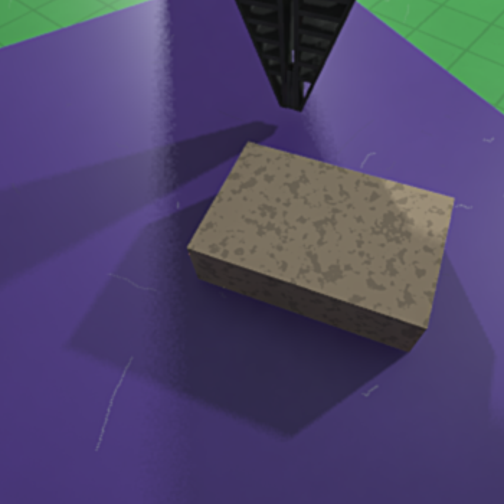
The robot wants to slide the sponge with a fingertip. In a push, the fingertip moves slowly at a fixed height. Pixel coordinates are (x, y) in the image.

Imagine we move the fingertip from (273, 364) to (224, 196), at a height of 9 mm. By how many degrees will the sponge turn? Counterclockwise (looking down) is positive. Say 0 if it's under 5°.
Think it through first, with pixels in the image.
In the image, it goes mostly up.
The center of mass is at (322, 239). Projected to the push's height, it's at (322, 244).
The push's line passes left of the center of mass.
Pushing up, left of the center of mass, turns it clockwise.
Answer: -36
